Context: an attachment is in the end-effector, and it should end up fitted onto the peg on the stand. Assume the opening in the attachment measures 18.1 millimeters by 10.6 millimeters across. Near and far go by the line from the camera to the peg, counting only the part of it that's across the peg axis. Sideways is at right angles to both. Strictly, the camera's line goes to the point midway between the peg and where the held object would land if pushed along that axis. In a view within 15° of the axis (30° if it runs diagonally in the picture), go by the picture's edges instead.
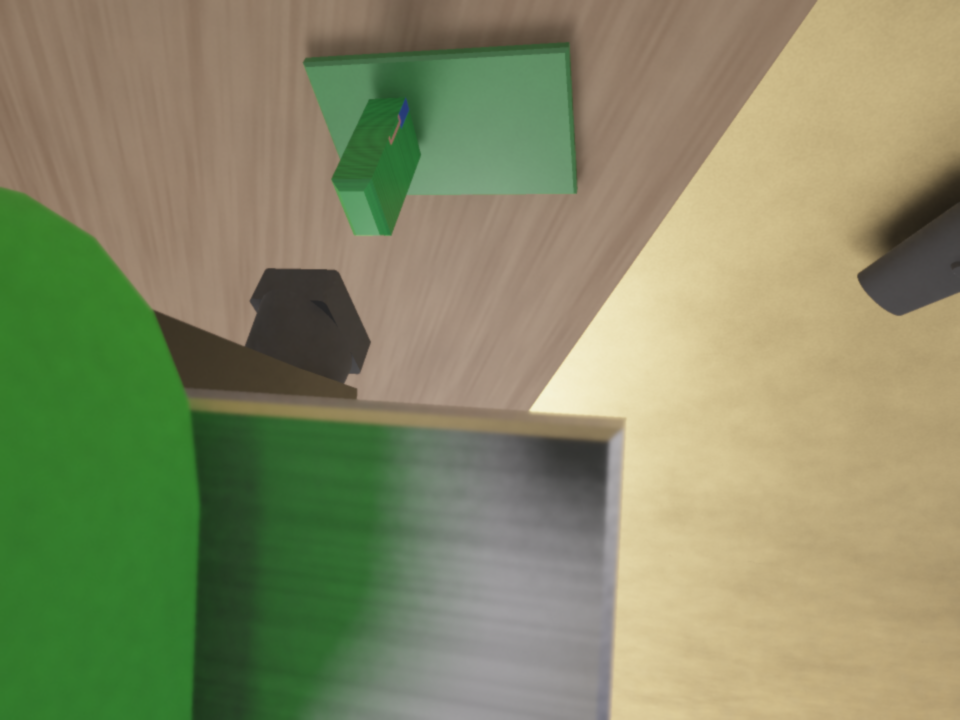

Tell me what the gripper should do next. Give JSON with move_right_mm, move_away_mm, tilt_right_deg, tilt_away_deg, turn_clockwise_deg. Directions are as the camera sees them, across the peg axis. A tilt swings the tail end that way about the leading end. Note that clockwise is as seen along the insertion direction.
{"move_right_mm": 0.0, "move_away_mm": 0.0, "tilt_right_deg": 0, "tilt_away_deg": 0, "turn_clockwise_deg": 0}

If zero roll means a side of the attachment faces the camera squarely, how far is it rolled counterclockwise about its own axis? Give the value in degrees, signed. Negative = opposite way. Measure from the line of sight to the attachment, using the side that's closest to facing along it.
34

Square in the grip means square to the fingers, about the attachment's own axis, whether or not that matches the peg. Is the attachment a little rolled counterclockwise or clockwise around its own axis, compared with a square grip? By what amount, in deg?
0 degrees
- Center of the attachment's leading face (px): [320, 307]
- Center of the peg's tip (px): [359, 214]
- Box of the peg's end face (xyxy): [338, 191, 379, 235]
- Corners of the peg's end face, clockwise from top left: [338, 191], [363, 191], [379, 235], [356, 235]
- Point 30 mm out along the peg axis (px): [320, 307]
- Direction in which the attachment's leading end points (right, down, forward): [0.18, -0.80, 0.58]
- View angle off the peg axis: 46 degrees
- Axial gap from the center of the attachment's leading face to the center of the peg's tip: 29.9 mm
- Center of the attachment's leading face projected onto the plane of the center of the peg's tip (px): [359, 214]
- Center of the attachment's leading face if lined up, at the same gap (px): [320, 307]
